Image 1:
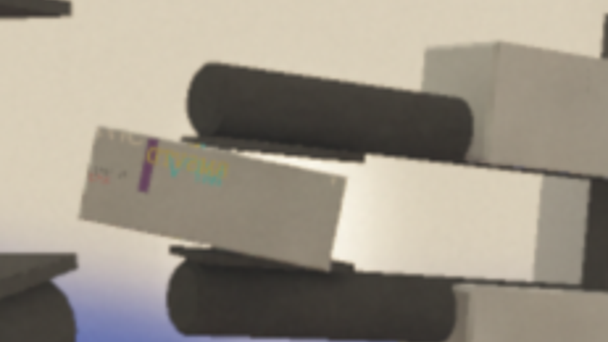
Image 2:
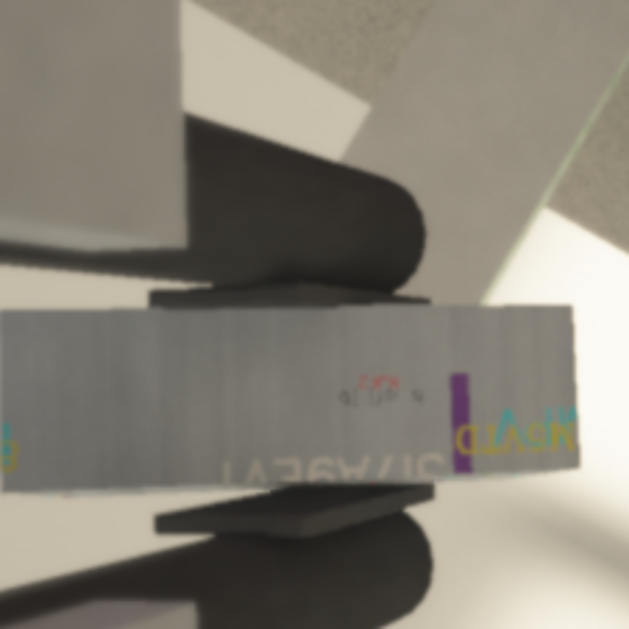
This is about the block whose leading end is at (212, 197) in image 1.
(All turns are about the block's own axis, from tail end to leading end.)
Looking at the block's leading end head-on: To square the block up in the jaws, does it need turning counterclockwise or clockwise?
Counterclockwise
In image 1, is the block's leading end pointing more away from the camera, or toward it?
Toward
